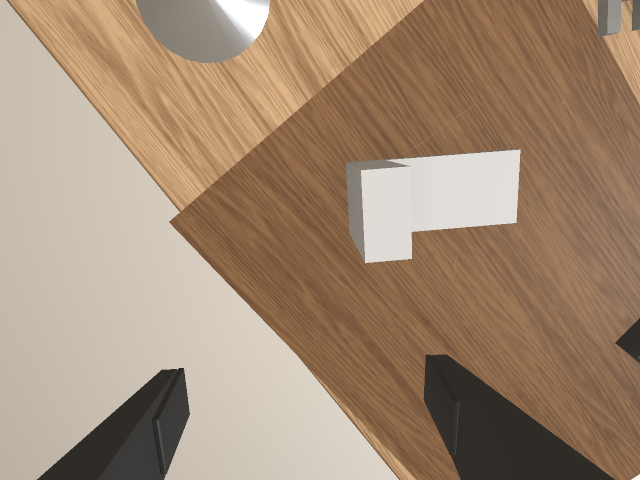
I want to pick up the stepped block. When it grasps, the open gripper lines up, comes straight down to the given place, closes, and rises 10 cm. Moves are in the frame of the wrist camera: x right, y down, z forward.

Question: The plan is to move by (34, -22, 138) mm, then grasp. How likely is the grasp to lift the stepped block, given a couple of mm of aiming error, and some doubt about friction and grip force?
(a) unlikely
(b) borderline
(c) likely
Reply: a

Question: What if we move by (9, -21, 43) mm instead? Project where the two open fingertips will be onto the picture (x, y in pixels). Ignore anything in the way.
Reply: (250, 292) and (418, 284)

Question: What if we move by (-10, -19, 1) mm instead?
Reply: (150, 317) and (385, 306)

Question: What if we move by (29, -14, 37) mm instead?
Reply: (302, 312) and (476, 303)

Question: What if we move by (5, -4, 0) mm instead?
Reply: (204, 377) and (441, 364)

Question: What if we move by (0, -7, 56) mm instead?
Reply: (233, 321) and (388, 313)

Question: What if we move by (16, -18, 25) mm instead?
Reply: (261, 306) and (451, 297)

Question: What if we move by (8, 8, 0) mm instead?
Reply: (217, 422) and (453, 408)
